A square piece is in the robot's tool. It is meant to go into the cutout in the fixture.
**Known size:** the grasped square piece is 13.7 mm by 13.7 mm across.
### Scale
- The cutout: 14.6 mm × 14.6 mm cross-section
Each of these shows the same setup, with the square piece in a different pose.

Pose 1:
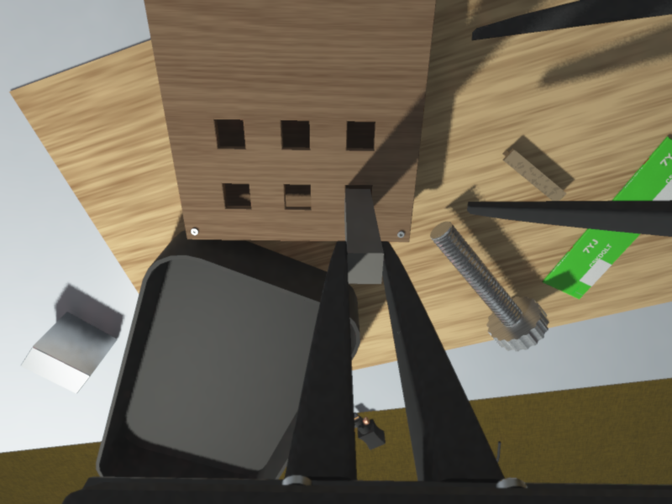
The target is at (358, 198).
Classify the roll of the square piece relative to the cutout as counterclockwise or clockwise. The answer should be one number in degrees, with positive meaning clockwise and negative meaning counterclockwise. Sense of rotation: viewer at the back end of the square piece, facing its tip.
0
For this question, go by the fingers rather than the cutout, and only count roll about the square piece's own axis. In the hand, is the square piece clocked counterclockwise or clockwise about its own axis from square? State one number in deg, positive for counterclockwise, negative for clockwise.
0
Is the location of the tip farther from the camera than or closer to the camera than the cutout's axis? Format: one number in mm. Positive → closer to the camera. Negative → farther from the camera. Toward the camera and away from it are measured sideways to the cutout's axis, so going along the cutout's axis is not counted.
-1
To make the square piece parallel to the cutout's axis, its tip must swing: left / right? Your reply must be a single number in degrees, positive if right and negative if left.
0
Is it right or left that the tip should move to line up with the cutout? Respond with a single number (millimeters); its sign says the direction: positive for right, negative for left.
1

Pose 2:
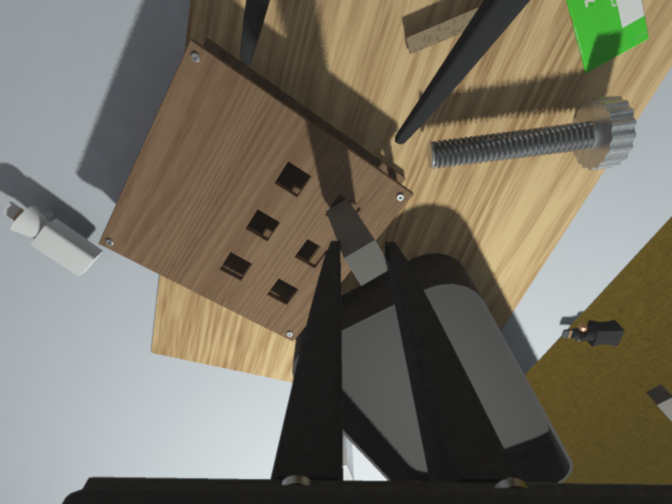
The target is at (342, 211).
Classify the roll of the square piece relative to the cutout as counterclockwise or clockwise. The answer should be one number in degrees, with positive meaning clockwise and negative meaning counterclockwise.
26
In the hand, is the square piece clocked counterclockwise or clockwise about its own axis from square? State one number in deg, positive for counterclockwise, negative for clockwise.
31
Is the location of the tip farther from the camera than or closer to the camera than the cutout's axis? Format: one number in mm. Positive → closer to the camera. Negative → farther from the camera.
0
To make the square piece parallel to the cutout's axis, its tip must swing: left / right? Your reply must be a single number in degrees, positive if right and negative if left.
7
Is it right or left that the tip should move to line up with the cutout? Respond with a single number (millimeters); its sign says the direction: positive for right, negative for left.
0

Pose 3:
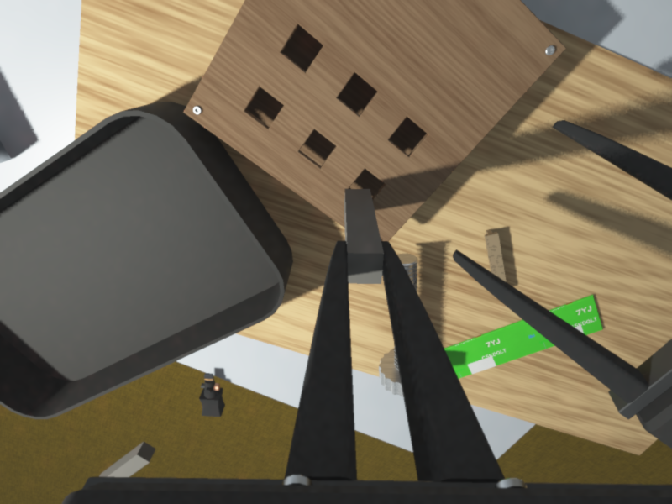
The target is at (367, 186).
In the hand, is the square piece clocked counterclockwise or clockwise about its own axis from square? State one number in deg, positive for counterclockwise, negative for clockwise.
0
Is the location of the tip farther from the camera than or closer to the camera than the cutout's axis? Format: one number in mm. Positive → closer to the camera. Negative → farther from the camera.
-7
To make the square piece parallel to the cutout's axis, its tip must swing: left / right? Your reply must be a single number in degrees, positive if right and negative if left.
2
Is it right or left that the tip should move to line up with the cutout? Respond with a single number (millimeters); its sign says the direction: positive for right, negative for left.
6

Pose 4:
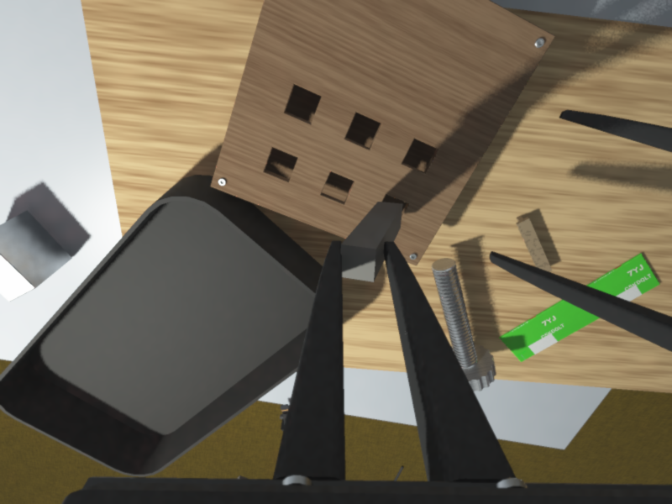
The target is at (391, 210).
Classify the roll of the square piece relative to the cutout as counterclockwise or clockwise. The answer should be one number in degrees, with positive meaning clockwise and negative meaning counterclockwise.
-22
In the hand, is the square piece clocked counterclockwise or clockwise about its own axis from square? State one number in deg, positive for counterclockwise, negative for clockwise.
-1
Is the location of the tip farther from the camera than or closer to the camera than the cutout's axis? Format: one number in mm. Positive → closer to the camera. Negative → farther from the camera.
1
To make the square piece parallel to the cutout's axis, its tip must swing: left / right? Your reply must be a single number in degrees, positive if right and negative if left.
-13
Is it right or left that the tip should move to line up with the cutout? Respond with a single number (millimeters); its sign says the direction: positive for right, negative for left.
2

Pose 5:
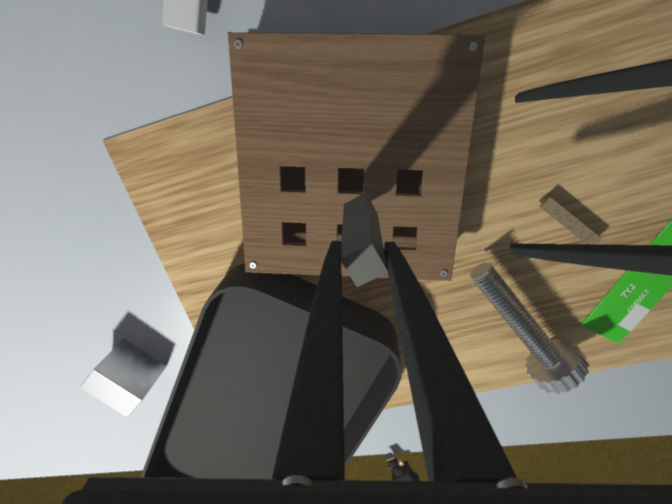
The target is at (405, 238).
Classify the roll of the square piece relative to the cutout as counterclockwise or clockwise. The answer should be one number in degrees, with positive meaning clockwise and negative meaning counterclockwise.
-31
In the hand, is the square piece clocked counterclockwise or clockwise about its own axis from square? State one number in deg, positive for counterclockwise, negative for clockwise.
31
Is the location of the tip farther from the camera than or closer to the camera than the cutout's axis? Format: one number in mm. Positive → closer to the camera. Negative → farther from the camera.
26
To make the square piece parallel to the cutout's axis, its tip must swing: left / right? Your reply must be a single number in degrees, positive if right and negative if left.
1
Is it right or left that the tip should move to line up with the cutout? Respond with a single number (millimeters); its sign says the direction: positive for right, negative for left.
22

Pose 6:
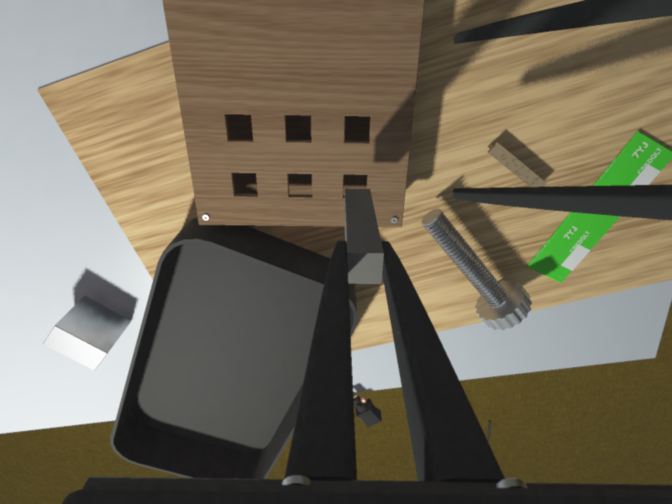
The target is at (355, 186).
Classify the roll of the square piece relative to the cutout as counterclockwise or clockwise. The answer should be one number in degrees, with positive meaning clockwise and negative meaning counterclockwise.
0
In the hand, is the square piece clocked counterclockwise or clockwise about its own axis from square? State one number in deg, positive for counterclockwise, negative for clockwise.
0
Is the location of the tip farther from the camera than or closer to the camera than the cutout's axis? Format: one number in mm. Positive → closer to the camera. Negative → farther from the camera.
0
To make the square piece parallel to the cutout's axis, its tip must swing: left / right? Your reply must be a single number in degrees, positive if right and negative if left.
0
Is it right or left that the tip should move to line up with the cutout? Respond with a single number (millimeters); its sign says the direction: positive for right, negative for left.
0

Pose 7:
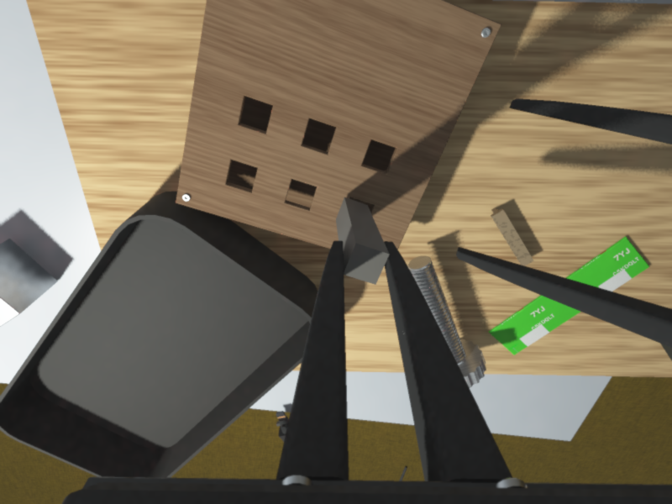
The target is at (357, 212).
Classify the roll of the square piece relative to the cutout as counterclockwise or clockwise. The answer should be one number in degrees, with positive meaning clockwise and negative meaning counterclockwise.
2
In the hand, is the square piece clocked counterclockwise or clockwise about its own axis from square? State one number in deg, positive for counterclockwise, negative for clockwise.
-19
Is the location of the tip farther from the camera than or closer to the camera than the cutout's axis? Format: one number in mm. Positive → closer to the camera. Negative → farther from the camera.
2
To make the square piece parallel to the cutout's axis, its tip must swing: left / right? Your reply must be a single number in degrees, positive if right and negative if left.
3
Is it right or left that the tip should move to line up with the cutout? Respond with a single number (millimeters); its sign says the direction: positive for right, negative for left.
3

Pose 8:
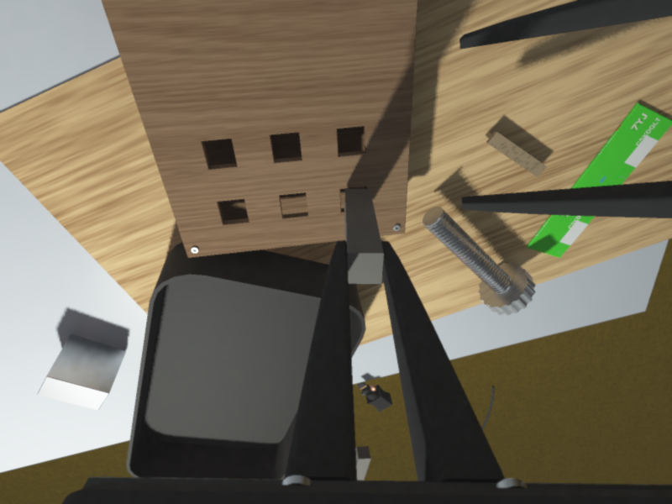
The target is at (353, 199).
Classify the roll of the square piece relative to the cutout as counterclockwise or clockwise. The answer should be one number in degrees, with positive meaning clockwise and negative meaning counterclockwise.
4
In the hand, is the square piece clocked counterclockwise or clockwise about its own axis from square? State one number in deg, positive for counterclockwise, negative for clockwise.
0
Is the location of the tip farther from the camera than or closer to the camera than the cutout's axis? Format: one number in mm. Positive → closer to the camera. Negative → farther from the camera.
1
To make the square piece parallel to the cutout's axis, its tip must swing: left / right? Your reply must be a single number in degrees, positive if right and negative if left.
-4
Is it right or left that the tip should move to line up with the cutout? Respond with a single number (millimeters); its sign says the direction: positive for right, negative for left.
-2
